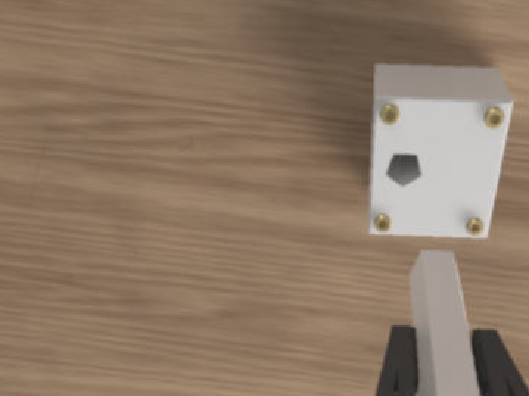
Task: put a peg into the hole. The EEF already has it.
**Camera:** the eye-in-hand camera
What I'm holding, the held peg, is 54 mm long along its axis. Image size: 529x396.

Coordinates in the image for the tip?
[434, 268]
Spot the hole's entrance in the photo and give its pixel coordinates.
[404, 169]
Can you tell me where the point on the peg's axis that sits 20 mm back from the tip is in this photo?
[441, 318]
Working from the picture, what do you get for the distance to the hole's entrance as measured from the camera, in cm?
22.0 cm
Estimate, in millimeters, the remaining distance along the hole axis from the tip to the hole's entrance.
76.7 mm
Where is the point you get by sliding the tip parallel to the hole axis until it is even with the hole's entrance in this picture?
[419, 147]
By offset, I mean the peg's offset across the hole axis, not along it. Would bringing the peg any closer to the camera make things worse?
Yes
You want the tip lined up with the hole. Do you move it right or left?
Left
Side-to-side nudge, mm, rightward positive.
-5.9 mm
